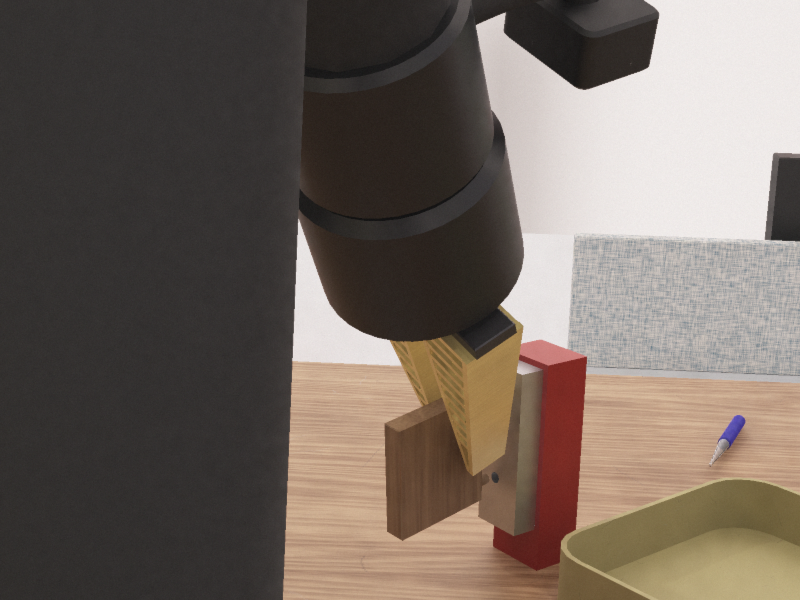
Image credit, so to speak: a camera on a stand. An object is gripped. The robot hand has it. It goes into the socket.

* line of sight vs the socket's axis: 52 degrees
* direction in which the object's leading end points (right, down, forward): [0.74, -0.28, 0.61]
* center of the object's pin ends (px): [486, 437]
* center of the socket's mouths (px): [497, 435]
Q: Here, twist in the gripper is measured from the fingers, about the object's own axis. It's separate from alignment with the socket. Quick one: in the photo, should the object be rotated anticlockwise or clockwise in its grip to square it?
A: It should be rotated clockwise in its grip.
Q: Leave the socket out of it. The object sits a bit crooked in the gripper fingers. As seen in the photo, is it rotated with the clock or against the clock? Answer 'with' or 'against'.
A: against
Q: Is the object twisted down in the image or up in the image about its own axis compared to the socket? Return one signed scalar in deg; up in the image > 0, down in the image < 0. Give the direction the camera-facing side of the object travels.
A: -5
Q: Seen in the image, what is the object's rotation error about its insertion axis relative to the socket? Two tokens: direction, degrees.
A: clockwise 5
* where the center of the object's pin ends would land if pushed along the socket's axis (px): [497, 435]
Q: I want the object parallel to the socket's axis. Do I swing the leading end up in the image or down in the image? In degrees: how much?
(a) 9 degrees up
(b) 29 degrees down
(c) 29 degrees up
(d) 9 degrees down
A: d
